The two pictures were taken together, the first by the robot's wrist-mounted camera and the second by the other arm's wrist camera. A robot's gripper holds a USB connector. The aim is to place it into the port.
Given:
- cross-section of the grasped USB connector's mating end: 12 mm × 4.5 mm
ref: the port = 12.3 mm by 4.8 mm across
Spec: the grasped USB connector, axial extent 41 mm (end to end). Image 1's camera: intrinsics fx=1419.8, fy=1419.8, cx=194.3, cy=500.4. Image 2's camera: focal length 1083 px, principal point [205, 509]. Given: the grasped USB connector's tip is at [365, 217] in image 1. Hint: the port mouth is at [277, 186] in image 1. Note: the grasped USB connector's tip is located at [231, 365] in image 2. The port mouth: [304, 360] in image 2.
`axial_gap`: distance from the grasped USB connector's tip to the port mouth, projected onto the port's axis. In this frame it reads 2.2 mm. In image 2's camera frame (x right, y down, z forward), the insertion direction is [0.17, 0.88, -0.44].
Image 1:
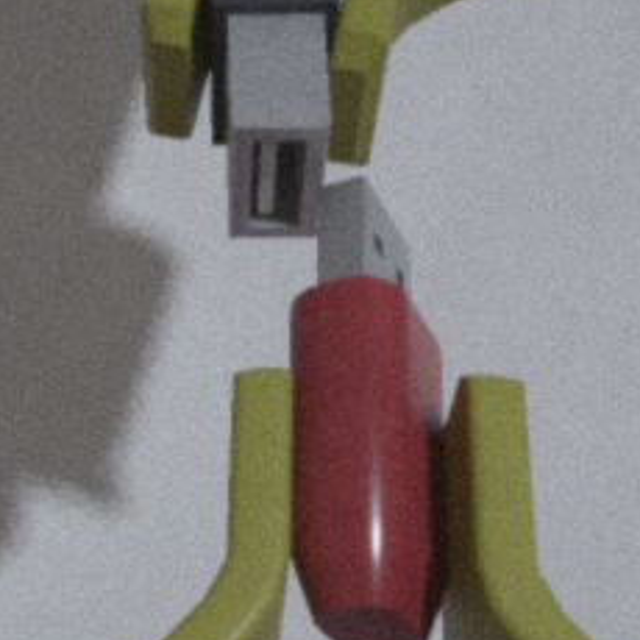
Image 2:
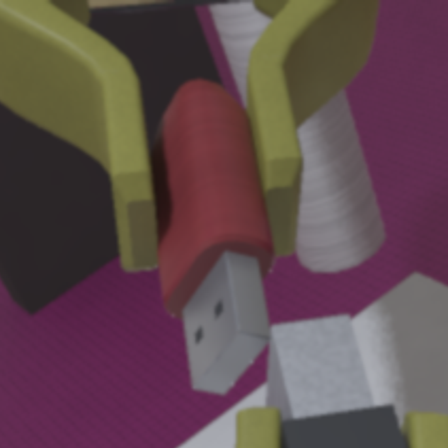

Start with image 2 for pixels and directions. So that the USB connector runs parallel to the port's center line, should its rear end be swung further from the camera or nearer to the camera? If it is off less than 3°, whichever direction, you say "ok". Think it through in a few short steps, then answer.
Tip at [231, 365]
30 mm back along its center line: [202, 175]
If it were straight, that would be at [190, 175]
The difference has a component of 2.6 px further from the camera
At about 5.51 px/mm, that's 2.6 / 5.51 = 0.5 mm
Its rear end leans asin(0.5 / 30) = 1° that way, so its tip points nearer to the camera
=> ok
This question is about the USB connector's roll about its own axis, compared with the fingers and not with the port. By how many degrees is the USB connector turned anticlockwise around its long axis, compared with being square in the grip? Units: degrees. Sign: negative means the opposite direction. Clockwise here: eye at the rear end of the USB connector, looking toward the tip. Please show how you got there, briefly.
Across its tip, its midline runs from [214, 361] to [248, 368]
Square in the fingers, that would run from [212, 367] to [250, 363]
So it's rolled about 27° anticlockwise
=> +27
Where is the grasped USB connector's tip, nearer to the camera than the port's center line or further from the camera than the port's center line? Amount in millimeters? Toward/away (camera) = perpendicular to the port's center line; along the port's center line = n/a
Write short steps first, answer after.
Image 2: tip at [231, 365], port at [304, 360]
Image 1: tip at [365, 217], port at [277, 186]
Let g be the gap along the axis, d the offset away from image 2's camera, and s the offset to the right in image 2
s ≈ -8.3 mm
In image 2 it looks 1.7 mm out along the axis: 0.84 g - 0.54 d - 0.02 s = 1.7
In image 1 it looks 3.3 mm out along the axis: 0.77 g + 0.62 d - 0.16 s = 3.3
Solving: g = 2.2 mm, d = 0.5 mm
=> further, 0.5 mm
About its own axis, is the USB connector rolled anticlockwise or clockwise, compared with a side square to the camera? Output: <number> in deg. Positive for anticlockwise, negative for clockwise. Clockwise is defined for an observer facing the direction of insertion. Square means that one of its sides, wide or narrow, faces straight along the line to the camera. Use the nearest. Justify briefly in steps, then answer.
Across its tip, its midline runs from [214, 361] to [248, 368]
Square to the camera, that would run from [212, 368] to [250, 362]
So it's rolled about 33° anticlockwise
=> +33
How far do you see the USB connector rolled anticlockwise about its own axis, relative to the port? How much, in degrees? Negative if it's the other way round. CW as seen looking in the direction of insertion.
+27
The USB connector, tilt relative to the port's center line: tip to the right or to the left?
left
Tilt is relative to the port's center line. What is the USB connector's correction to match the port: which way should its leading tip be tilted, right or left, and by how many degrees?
Right, 3 degrees
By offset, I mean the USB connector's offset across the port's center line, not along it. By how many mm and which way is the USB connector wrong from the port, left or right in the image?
8.3 mm left
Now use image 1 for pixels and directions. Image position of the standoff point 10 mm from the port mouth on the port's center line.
[281, 275]
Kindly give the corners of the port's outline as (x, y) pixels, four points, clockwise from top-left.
[252, 140], [307, 139], [299, 227], [249, 228]
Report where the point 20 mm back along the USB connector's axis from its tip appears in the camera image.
[367, 404]
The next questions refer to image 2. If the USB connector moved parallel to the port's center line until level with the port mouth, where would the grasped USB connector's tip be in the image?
[234, 380]
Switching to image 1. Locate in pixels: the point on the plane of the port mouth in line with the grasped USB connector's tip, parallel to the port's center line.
[363, 198]
